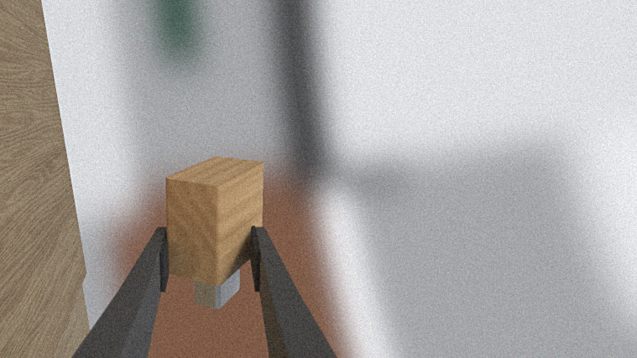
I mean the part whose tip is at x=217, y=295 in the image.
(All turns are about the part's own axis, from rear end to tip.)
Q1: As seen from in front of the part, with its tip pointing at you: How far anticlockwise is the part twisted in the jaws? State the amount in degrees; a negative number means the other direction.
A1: +27.4
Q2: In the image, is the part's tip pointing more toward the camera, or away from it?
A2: Away
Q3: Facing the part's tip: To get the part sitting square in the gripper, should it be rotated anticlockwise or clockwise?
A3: Clockwise
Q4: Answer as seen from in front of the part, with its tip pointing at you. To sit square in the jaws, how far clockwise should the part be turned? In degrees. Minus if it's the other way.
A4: +27.4
